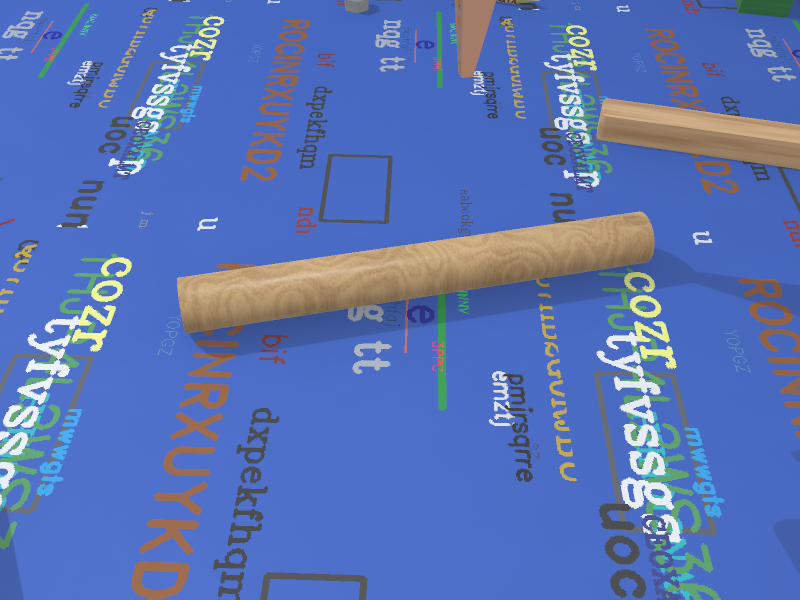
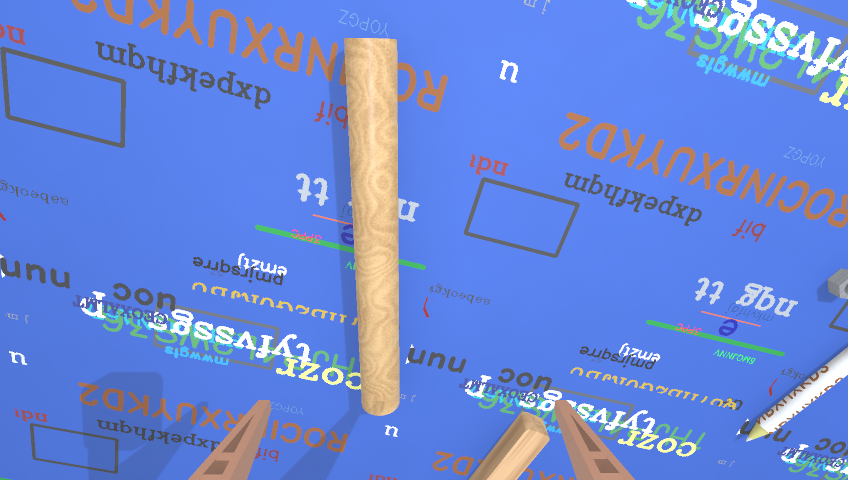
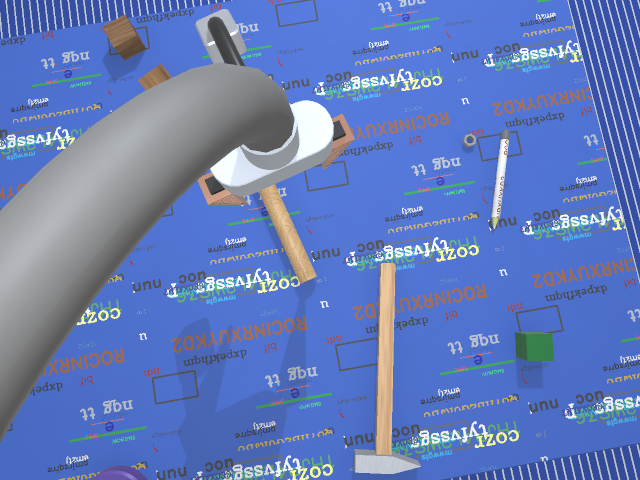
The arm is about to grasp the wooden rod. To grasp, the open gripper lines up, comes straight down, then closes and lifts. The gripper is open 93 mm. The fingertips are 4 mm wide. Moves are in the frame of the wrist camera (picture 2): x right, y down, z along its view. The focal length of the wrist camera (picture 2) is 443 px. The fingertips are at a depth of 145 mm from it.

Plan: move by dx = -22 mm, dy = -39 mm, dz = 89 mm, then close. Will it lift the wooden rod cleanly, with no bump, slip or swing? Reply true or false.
false

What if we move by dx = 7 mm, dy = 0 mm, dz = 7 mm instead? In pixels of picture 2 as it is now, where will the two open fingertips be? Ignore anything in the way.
(299, 397) and (569, 396)

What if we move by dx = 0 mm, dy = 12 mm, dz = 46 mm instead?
(308, 393) and (523, 393)
